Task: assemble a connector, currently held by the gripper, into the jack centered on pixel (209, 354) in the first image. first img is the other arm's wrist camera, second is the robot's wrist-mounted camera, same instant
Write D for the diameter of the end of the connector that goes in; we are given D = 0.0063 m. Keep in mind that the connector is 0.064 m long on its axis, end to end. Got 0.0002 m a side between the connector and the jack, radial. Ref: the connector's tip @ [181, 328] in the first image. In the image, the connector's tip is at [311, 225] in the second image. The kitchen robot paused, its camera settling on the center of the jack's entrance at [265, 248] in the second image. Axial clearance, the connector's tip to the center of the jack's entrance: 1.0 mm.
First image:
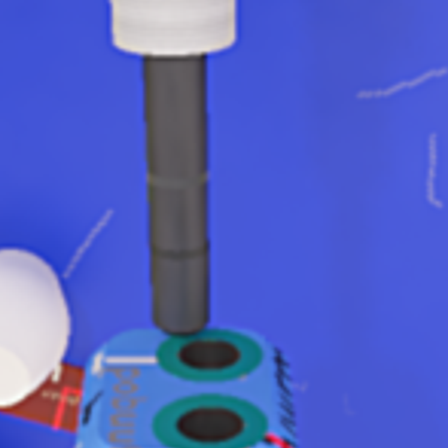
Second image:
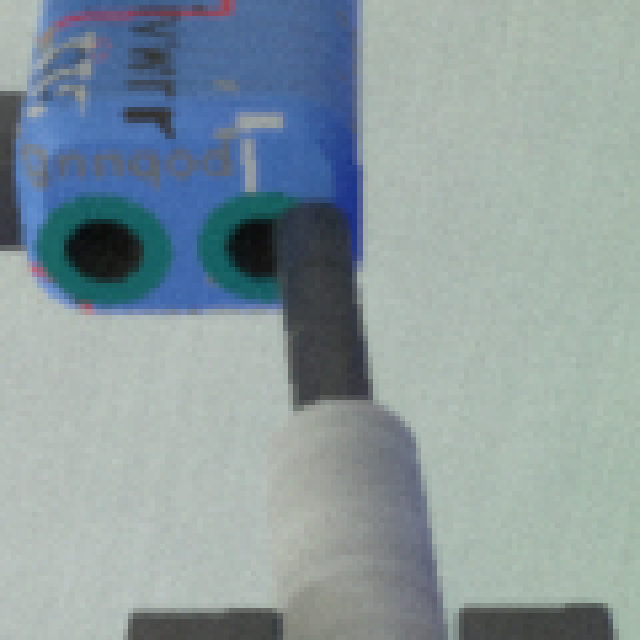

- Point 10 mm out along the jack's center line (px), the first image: [208, 268]
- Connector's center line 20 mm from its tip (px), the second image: [329, 375]
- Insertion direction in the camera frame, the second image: [0.00, -0.67, 0.74]
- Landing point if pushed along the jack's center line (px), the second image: [311, 217]
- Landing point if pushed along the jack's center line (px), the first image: [181, 336]

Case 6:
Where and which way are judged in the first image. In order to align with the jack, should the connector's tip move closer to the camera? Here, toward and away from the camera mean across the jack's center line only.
Yes

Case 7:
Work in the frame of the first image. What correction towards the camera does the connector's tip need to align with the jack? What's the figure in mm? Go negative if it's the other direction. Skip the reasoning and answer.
4

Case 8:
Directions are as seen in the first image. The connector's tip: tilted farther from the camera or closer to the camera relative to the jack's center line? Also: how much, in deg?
5° closer

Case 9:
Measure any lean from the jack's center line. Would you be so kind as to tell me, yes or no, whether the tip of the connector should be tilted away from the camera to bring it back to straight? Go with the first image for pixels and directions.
Yes

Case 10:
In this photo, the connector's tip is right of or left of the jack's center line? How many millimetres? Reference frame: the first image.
3 mm left

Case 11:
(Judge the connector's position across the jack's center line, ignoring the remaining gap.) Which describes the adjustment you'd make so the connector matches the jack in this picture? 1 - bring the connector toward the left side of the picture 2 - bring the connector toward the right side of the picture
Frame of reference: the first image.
2
